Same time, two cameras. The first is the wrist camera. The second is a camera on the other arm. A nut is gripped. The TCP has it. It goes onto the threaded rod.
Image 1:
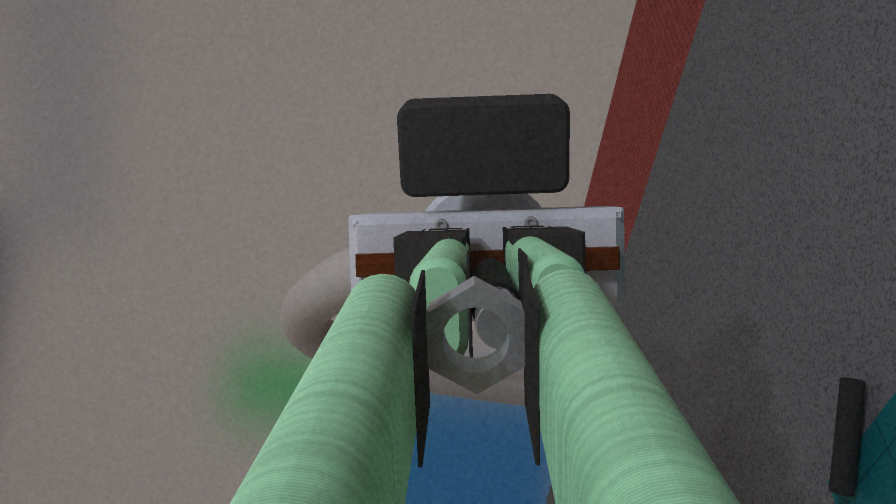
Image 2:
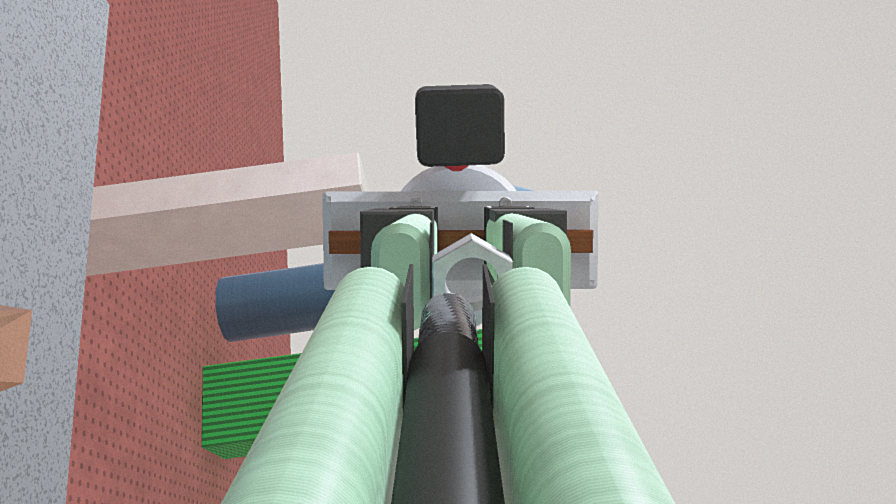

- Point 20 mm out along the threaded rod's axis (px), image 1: (504, 345)
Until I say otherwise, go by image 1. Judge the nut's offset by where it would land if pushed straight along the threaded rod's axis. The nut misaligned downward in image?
No
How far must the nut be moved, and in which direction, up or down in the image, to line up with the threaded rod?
2.0 mm down
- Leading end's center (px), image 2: (472, 284)
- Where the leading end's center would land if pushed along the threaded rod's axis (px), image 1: (475, 314)
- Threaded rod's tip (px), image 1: (500, 325)
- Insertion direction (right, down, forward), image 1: [0.03, -0.07, 1.00]
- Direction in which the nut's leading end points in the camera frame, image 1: [0.03, -0.15, 0.99]
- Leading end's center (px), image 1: (475, 327)
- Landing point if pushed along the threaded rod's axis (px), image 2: (474, 306)
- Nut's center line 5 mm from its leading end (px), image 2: (471, 279)
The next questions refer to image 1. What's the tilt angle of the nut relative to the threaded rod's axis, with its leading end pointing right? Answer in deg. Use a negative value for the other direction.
-0.2
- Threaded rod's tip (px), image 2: (448, 317)
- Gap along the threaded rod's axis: 14.7 mm
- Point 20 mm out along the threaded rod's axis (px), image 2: (448, 287)
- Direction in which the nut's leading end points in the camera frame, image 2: [0.00, 0.15, -0.99]
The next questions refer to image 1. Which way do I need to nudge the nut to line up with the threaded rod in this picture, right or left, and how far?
Right, 4.9 mm
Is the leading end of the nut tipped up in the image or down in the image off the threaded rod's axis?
Up
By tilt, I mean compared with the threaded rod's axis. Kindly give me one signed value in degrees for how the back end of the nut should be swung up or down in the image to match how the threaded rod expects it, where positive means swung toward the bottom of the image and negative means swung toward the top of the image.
-4.5°
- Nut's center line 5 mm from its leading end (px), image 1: (475, 334)
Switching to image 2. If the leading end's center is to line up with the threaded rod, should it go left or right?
Left
